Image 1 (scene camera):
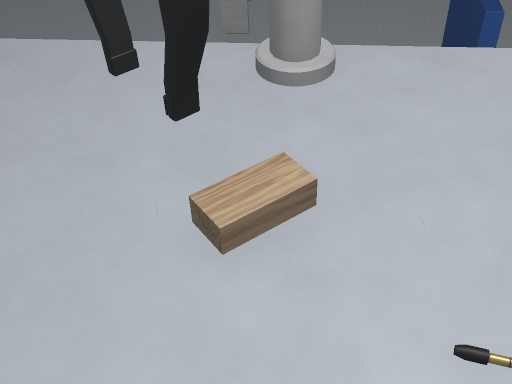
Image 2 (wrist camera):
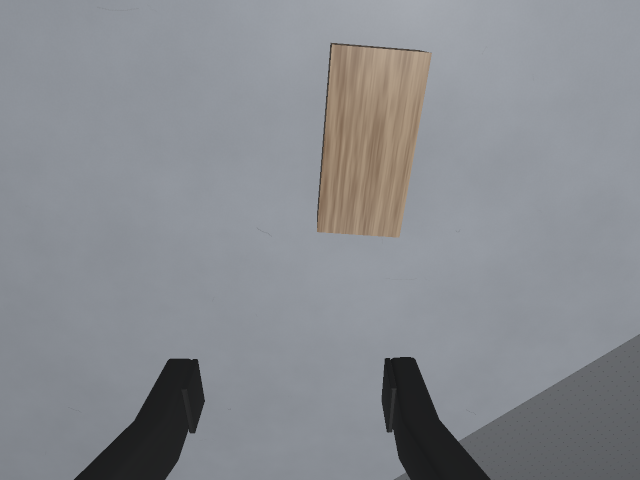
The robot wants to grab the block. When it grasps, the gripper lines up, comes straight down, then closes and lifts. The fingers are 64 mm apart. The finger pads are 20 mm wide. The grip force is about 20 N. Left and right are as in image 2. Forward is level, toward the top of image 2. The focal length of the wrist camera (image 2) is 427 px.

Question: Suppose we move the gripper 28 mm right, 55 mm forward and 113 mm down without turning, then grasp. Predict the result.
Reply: It's held firmly, and lifts cleanly.

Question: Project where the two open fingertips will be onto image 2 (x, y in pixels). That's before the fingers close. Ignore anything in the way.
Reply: (294, 147) and (414, 146)

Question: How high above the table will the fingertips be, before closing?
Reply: 14 mm

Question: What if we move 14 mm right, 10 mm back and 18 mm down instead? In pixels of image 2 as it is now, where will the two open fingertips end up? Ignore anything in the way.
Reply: (251, 364) and (410, 363)

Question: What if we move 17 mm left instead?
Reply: (152, 380) and (333, 379)

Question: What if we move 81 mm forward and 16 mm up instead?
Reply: (142, 172) and (414, 171)

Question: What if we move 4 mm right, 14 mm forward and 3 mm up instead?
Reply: (205, 354) and (397, 353)

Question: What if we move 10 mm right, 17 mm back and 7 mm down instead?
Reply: (237, 401) and (403, 400)

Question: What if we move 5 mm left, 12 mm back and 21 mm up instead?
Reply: (174, 455) and (373, 454)

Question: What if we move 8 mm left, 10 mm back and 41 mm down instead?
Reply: (209, 329) and (351, 328)

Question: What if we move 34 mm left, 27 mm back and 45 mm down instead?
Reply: (159, 353) and (294, 353)
